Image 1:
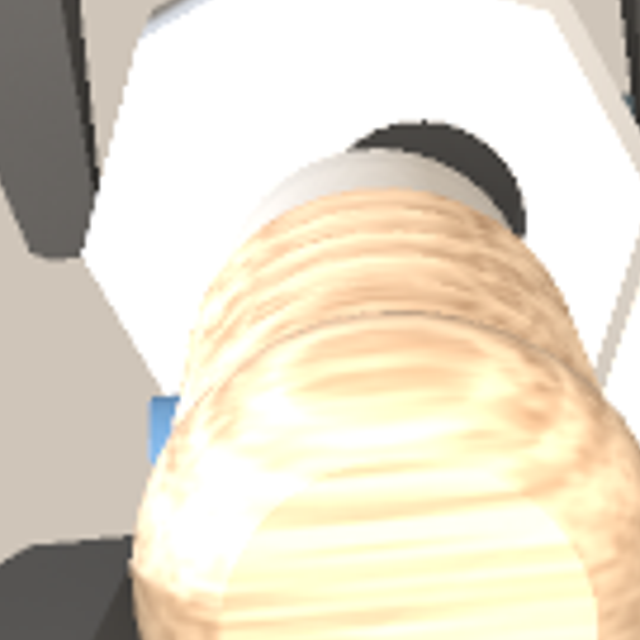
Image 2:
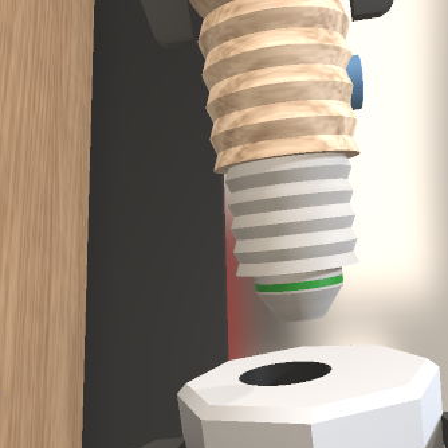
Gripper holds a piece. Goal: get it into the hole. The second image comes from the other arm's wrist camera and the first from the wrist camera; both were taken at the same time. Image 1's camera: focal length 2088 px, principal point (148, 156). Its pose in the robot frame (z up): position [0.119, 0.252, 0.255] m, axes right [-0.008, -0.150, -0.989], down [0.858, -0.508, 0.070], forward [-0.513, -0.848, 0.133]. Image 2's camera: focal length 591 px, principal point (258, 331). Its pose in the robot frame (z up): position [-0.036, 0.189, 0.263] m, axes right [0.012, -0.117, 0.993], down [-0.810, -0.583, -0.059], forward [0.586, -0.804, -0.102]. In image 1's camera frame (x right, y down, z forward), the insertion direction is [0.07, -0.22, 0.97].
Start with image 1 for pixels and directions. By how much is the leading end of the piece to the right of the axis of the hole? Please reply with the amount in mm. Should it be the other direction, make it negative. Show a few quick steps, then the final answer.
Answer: Tip at (370, 264), hole at (419, 224)
Gap along the axis ≈ 11.0 mm
Pushed straight in, it lands at (366, 230)
Its miss has a component of 52.7 px to the left
Scale that way ≈ 11.24 px/mm
Offset = 52.7 / 11.24 = 4.7 mm
Final answer: -4.7
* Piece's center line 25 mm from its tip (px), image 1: (379, 359)
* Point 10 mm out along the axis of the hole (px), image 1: (425, 255)
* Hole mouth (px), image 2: (285, 372)
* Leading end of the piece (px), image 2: (302, 316)
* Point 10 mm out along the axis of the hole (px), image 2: (279, 324)
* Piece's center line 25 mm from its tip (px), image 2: (289, 188)
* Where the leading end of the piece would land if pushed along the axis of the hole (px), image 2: (308, 370)

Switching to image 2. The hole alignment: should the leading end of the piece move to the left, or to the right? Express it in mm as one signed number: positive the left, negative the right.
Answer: 4.7

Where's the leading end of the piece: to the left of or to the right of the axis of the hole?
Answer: Right
